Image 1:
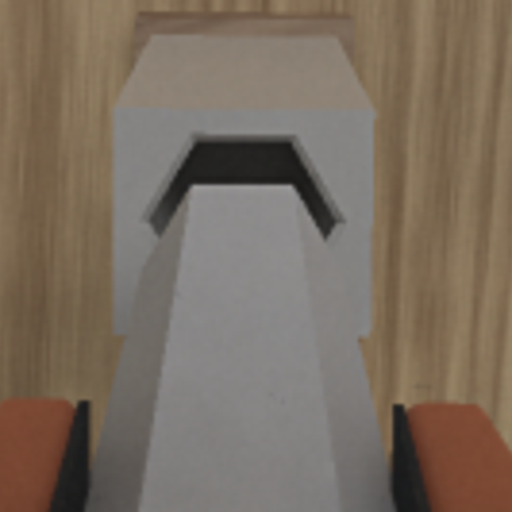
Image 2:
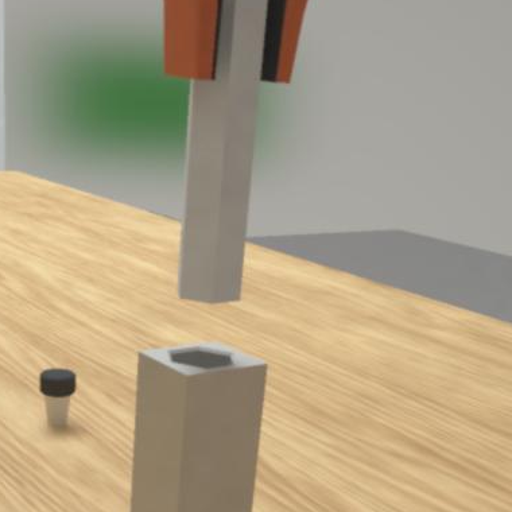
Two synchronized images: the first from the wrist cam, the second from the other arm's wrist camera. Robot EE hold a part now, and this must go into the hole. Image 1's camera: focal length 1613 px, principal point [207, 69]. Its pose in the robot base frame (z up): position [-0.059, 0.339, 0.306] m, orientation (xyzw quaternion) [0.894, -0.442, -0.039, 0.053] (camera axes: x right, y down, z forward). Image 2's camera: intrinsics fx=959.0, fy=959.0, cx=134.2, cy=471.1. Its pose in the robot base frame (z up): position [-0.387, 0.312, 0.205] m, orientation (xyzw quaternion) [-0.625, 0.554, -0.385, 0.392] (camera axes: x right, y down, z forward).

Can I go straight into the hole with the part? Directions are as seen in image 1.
Yes. It's lined up and straight, so push it straight in.
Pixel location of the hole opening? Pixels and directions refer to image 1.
[242, 223]
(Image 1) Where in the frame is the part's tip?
[241, 269]
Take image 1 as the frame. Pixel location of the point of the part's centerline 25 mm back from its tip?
[241, 338]
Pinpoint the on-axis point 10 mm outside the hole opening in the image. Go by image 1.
[242, 243]
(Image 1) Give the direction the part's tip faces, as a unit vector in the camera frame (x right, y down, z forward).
[0.02, -0.13, 0.99]
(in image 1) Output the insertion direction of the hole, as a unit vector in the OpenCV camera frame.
[0.02, -0.13, 0.99]
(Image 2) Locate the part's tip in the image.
[208, 295]
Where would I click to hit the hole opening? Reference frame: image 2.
[202, 357]
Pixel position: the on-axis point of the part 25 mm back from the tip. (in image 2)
[214, 212]
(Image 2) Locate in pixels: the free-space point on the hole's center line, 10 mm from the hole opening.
[204, 326]
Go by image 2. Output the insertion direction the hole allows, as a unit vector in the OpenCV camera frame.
[-0.05, 0.92, 0.40]
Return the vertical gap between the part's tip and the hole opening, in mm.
19.8 mm
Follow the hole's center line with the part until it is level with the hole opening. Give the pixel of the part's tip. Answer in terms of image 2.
[203, 357]
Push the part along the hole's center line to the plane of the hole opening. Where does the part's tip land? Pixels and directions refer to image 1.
[242, 227]
